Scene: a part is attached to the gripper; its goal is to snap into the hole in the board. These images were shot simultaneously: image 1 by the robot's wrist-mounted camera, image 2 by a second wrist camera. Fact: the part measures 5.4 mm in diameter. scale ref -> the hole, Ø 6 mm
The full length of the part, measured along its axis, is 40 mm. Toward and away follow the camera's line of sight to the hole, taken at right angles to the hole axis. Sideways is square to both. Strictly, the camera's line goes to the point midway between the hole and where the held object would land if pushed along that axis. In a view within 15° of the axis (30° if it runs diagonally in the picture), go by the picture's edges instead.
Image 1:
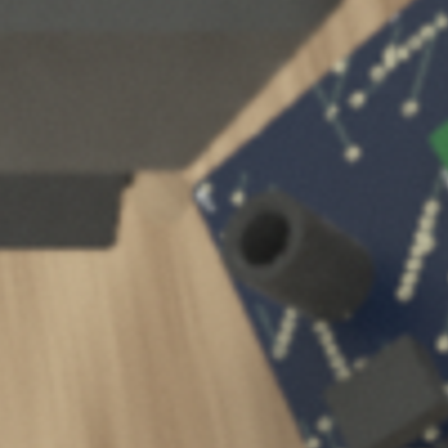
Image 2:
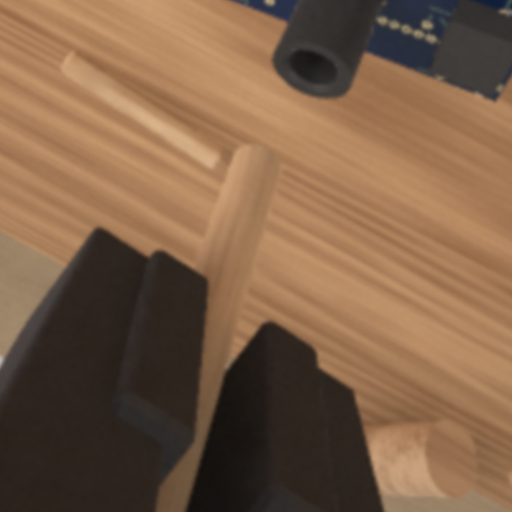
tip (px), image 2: (259, 157)

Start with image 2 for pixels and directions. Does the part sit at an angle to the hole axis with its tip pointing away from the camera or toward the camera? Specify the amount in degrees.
13° away
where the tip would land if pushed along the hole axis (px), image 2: (295, 79)

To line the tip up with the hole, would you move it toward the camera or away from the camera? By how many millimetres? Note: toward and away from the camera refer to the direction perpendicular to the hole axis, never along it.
2.8 mm toward
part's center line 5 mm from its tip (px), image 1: (148, 181)
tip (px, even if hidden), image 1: (169, 202)
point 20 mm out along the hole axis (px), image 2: (244, 222)
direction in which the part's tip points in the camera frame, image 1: [0.47, 0.21, 0.86]
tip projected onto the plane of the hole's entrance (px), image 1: (235, 241)
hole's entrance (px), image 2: (311, 71)
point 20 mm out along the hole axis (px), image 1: (138, 162)
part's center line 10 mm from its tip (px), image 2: (235, 232)

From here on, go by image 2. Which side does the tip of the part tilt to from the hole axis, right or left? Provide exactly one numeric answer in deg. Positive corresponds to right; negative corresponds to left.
-5

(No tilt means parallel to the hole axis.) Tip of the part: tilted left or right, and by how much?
Left by 5°
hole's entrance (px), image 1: (261, 236)
